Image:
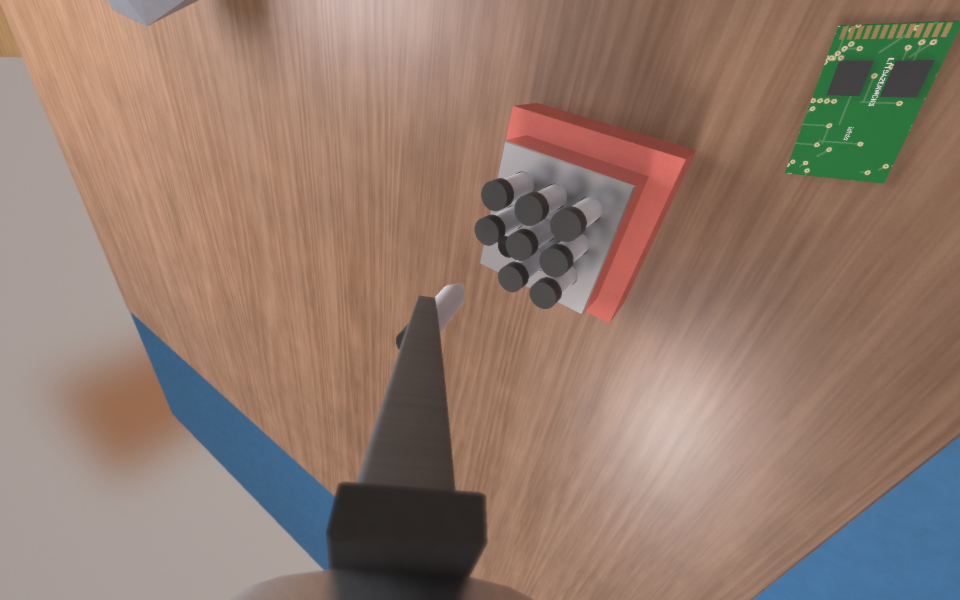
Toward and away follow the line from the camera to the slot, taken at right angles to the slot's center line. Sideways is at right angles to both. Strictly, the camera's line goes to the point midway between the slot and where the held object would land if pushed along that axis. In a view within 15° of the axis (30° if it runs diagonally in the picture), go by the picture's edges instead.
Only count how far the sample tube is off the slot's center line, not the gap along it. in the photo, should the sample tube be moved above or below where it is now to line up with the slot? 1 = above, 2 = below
1
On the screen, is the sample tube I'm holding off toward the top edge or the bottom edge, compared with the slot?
bottom
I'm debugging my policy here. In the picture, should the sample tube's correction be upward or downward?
Upward
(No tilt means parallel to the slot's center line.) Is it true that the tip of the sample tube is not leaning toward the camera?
Yes
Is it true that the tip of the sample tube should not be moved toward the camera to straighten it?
No
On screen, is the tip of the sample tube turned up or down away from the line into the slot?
up
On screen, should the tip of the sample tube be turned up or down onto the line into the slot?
down
